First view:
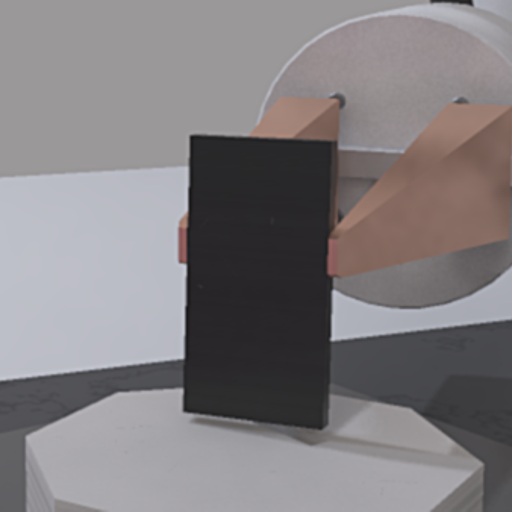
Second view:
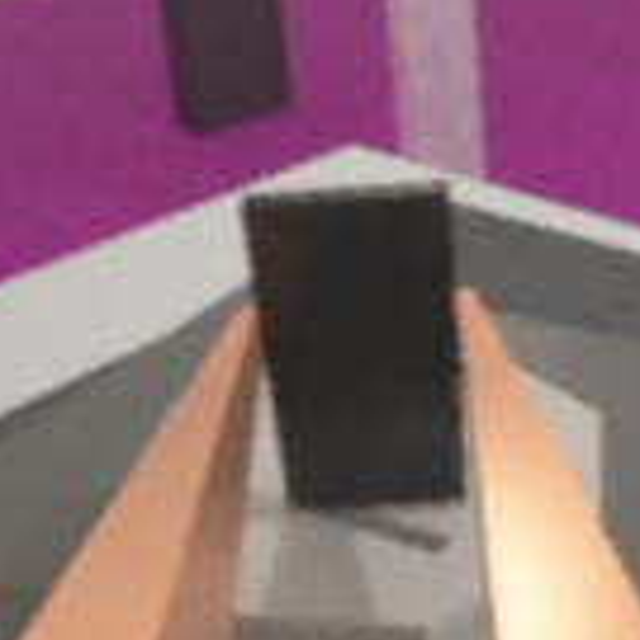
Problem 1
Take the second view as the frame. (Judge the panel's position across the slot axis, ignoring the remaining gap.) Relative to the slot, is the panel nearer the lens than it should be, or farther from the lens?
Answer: Farther
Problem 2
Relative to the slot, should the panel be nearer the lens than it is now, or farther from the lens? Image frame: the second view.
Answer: Nearer
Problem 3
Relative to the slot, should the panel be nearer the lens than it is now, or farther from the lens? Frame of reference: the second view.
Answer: Nearer
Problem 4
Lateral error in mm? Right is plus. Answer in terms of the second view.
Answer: 2.3 mm
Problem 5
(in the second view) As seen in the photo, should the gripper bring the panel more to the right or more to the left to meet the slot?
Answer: It should bring it more to the left.
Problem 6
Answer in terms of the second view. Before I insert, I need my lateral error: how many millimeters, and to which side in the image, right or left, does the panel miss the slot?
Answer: 2.3 mm, right
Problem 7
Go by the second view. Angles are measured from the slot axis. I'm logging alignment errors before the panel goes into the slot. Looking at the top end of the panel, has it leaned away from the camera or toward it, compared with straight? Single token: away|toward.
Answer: toward
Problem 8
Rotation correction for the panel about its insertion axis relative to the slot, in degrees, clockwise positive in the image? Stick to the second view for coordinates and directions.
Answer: +32
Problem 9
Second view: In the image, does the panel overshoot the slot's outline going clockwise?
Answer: No.
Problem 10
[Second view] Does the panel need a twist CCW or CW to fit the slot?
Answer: It needs a 32° twist CW.
